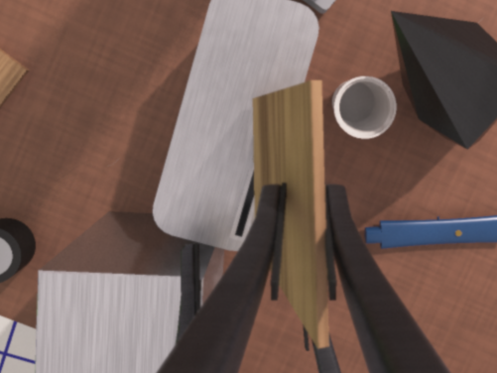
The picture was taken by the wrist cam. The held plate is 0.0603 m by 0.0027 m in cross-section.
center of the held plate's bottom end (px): (257, 171)
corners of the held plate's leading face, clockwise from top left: (252, 98), (258, 98), (261, 244), (255, 245)
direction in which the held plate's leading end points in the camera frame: [-0.28, 0.07, 0.96]
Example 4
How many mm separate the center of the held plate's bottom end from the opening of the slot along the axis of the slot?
Hard to tell from nearly end-on: probably 1 to 21 mm. A side view would help.
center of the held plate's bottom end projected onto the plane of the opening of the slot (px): (257, 168)
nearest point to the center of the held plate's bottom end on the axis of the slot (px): (257, 171)
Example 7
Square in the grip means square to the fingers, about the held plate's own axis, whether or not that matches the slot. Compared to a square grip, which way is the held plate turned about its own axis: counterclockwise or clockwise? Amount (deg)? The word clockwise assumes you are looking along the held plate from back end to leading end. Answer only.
2° counterclockwise
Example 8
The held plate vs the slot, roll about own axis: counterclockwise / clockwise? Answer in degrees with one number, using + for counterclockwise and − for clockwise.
17
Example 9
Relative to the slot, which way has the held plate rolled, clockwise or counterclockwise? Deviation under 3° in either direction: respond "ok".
counterclockwise
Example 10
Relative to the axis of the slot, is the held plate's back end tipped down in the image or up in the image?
up
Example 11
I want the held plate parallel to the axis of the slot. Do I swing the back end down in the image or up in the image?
down
